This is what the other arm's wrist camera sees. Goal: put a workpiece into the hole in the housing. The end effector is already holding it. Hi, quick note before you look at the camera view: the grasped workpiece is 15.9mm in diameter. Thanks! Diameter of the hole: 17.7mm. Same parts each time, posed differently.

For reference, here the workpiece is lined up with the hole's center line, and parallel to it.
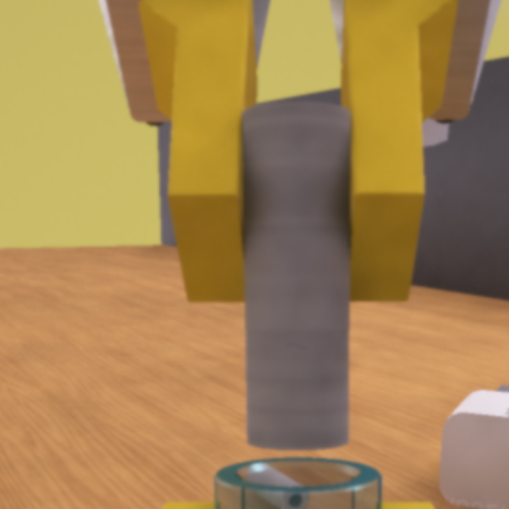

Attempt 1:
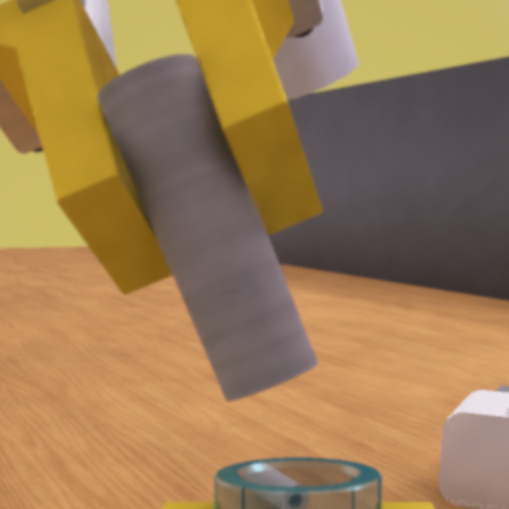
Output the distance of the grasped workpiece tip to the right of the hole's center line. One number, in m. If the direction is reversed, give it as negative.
-0.0040

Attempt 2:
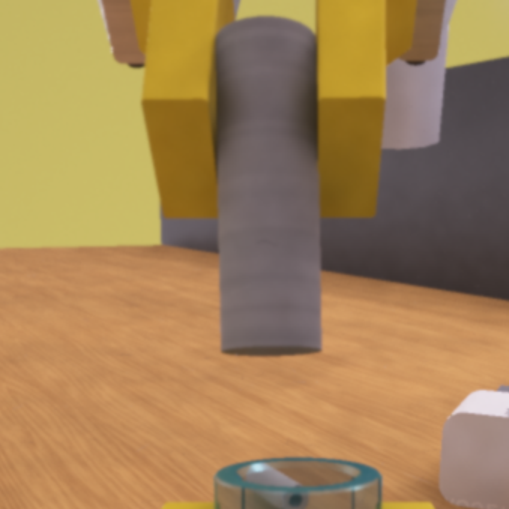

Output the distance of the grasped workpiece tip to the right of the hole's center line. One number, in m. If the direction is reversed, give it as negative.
-0.0040

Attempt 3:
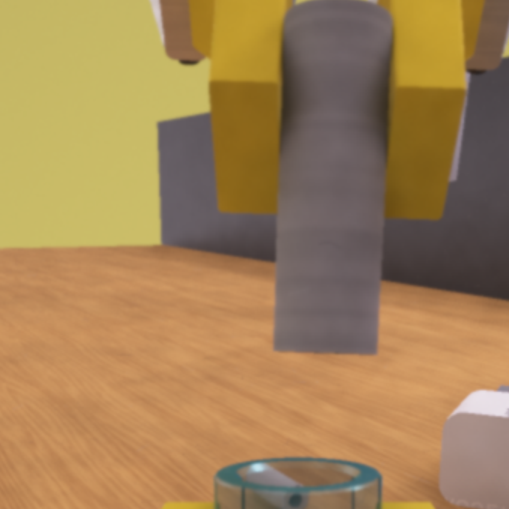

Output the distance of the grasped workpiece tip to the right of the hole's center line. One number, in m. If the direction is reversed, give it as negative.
0.0042

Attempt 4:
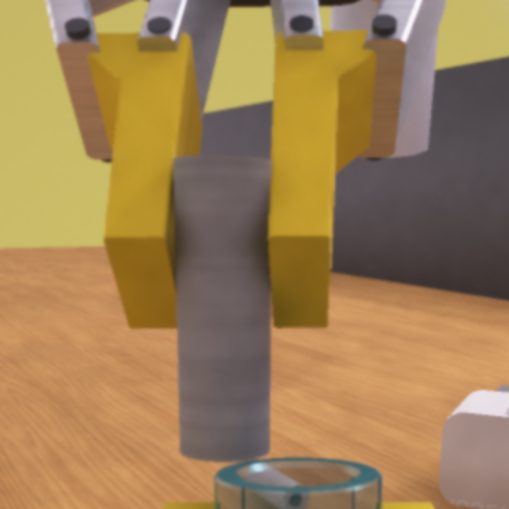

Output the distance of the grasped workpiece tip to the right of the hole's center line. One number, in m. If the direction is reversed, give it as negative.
-0.0120
